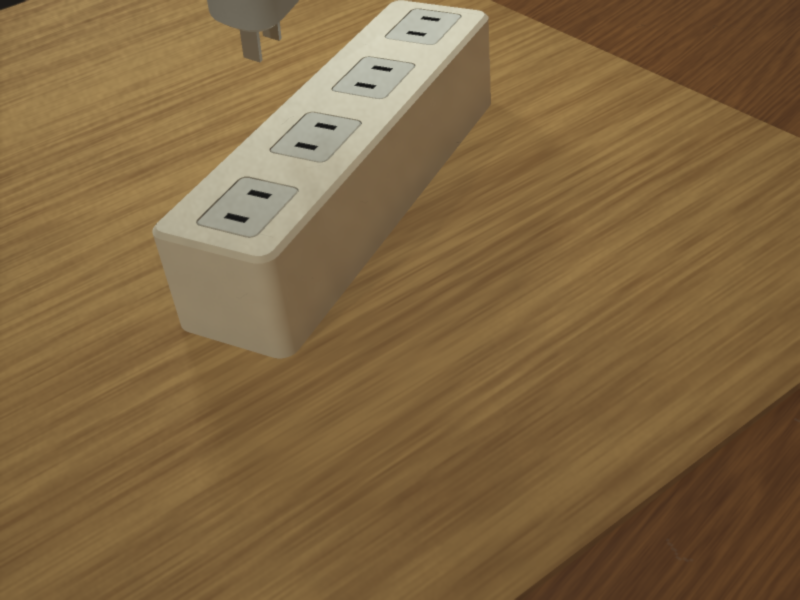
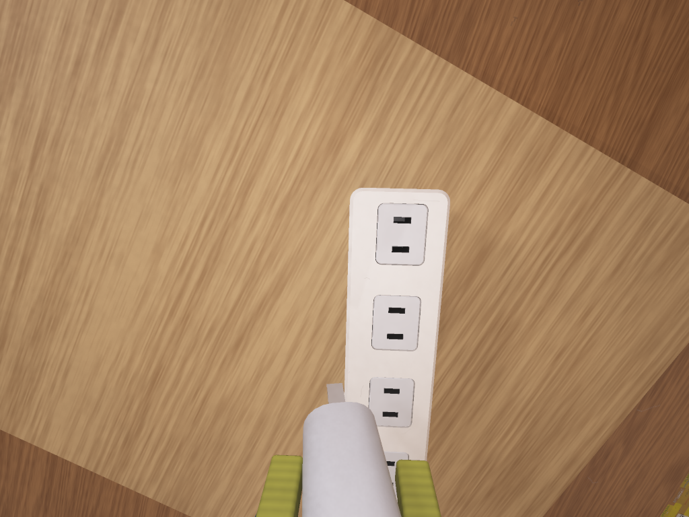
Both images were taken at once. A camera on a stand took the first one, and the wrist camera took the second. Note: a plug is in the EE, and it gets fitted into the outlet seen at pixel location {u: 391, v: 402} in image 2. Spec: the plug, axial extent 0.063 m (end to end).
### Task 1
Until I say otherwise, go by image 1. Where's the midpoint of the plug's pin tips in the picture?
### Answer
[262, 48]
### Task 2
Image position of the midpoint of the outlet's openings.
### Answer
[316, 136]
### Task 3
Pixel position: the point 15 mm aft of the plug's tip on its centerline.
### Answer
[258, 10]
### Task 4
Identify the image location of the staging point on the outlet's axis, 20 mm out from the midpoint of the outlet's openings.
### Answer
[307, 80]
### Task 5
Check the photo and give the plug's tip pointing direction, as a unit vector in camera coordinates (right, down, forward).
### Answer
[0.00, 0.63, 0.78]
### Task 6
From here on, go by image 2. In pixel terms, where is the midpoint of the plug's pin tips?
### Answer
[334, 396]
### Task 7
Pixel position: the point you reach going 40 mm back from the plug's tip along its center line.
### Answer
[347, 502]
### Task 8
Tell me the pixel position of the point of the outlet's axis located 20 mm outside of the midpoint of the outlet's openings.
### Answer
[396, 434]
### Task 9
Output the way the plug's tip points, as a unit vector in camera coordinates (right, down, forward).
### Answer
[-0.12, -0.31, 0.94]
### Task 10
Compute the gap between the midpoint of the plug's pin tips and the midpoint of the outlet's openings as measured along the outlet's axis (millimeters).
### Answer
19.2 mm
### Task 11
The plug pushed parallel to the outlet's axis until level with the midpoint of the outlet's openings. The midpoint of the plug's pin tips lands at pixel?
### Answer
[337, 370]
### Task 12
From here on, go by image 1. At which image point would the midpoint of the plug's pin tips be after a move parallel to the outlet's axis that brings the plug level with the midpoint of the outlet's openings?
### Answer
[272, 99]
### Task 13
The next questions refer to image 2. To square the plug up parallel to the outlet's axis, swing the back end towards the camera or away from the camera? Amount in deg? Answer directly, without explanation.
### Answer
Towards, 8°
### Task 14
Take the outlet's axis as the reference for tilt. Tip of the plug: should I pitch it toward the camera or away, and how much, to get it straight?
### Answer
Away, 8°
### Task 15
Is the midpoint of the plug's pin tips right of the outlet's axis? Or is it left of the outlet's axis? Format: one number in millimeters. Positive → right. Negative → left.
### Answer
-25.1
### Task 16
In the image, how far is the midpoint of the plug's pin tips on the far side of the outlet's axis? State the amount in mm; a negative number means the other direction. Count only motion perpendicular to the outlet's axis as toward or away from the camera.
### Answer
-18.0
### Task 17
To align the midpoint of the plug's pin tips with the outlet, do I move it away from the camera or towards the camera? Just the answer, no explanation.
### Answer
Away
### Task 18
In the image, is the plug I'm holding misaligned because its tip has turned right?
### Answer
No
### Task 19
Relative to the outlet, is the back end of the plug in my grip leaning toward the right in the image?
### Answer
Yes
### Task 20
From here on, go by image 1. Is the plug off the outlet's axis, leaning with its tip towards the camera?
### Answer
No
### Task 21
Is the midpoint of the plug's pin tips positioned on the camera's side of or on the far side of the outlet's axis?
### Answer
Far side
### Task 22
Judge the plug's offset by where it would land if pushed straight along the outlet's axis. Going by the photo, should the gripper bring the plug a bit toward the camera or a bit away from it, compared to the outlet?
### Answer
A bit toward the camera, 28.4 mm.
